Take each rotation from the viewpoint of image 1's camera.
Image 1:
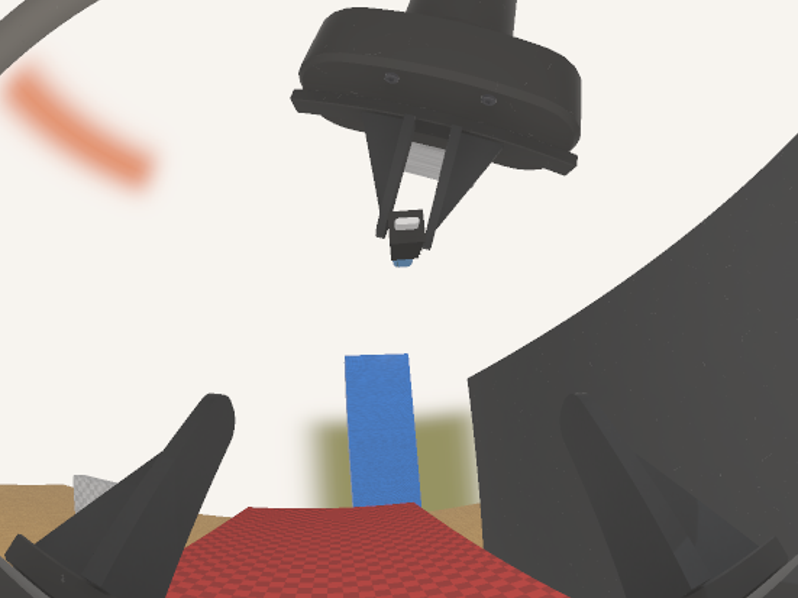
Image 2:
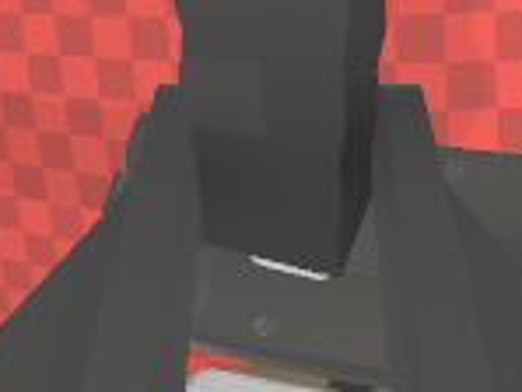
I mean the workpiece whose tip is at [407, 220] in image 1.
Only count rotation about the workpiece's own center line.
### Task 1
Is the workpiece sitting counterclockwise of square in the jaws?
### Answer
Yes
